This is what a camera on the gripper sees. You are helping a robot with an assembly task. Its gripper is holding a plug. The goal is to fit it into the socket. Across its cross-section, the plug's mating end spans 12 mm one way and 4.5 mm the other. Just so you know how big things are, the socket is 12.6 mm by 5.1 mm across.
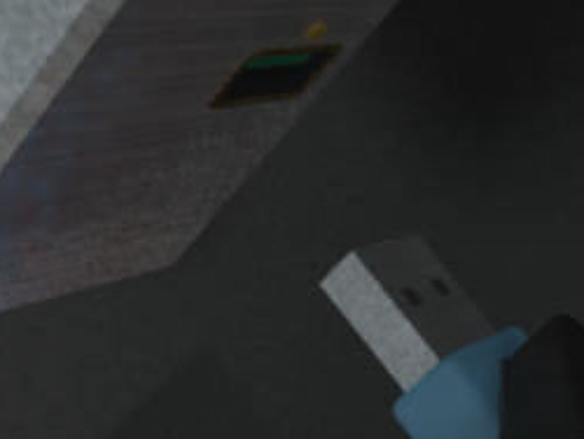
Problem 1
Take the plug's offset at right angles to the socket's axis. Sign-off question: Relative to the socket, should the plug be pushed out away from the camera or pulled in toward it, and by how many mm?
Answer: In toward the camera, 4.0 mm
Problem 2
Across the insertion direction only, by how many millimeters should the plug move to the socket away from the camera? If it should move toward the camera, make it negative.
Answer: -4.0 mm
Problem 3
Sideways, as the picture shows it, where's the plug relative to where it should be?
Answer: Too far left
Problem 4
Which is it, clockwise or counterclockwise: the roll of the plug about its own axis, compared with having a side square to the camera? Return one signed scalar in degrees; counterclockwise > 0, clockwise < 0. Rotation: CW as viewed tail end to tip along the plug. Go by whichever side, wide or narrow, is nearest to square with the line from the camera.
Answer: +28
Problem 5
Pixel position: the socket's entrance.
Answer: [277, 75]
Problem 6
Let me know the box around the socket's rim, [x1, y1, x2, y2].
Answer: [215, 50, 334, 101]
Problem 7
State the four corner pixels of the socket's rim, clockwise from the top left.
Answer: [251, 57], [334, 50], [300, 91], [215, 101]
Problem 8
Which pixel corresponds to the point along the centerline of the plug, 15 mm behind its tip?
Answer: [477, 392]
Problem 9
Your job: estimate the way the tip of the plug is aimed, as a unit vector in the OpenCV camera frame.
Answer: [-0.62, -0.78, 0.03]
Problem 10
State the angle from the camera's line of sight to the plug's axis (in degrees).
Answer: 77 degrees
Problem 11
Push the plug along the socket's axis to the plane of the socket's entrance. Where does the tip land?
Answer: [254, 114]
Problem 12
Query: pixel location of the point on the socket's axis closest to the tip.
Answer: [394, 221]
